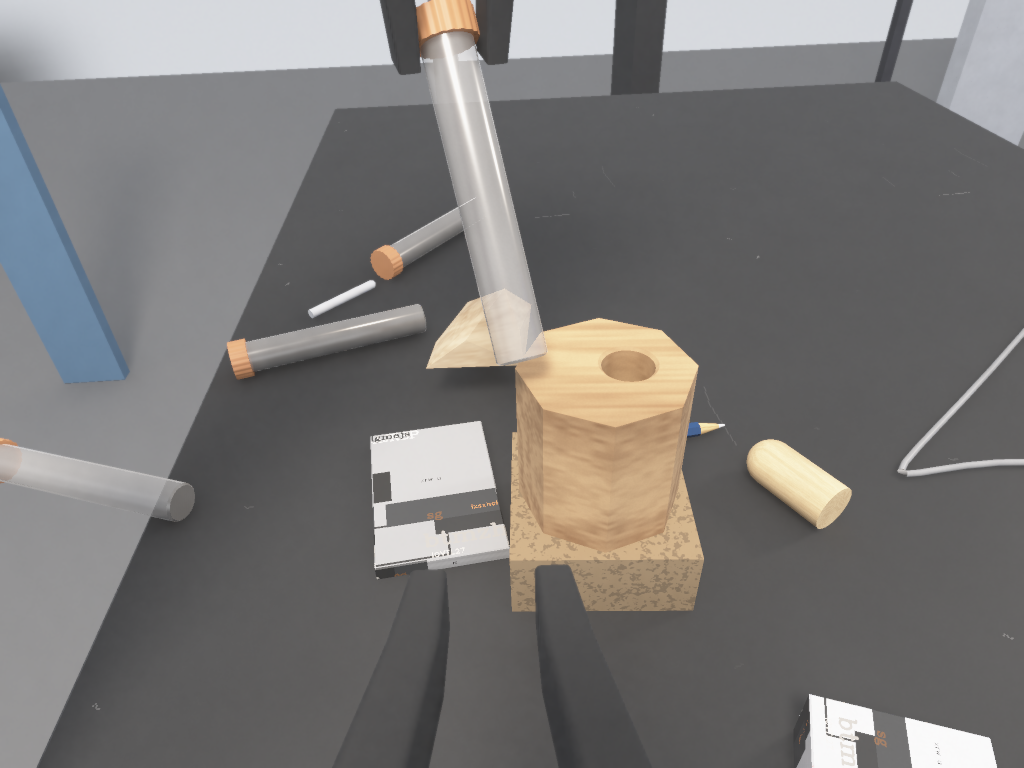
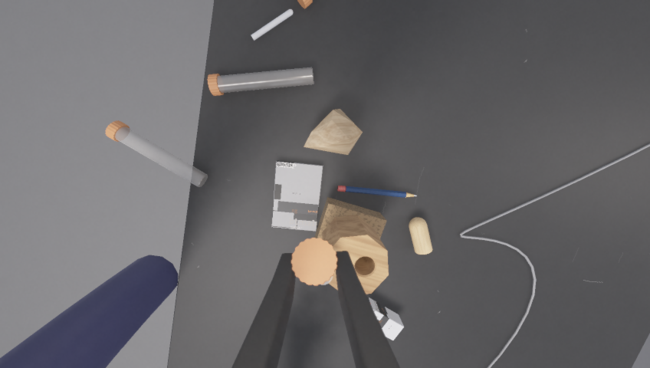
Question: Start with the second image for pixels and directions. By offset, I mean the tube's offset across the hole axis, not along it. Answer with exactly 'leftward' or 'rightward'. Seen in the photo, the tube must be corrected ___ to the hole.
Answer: rightward
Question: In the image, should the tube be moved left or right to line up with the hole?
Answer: Right
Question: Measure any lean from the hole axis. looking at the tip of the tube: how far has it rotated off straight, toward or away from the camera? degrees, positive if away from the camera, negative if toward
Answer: +33°
